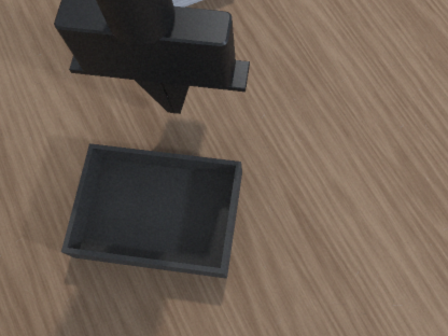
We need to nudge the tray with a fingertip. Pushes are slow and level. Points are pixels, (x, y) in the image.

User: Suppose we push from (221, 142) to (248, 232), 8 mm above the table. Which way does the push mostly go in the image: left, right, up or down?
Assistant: down

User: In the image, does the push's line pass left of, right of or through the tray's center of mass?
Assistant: Right of it

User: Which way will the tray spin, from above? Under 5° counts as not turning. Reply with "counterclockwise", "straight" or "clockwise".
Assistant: clockwise
